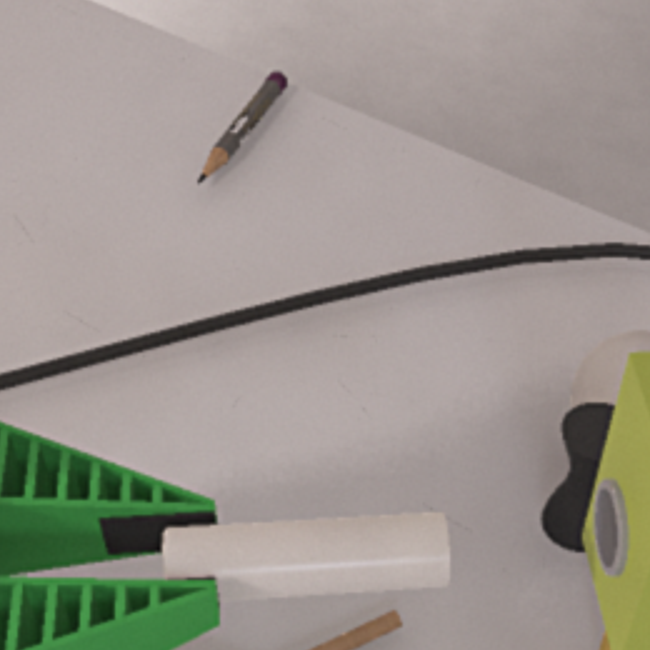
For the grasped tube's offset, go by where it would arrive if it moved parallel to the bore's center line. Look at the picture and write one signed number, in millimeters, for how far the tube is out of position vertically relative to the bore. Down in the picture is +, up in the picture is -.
+3.0 mm
